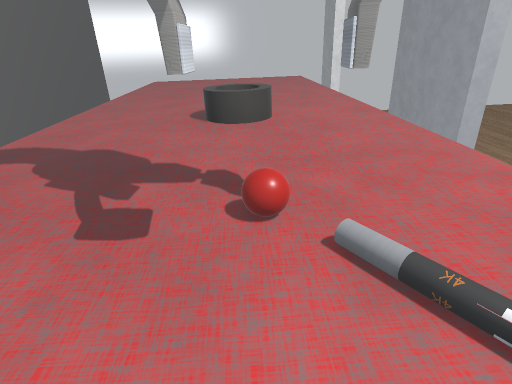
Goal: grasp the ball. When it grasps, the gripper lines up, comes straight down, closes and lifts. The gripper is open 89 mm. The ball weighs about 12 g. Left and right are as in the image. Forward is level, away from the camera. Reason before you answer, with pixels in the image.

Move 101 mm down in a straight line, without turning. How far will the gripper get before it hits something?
Path of the gripper's tip: (266, 70) to (269, 221)
Height above the table: 95 mm to -6 mm
After 95 mm, a finger hits the table at (336, 222).
Answer: About 95 mm
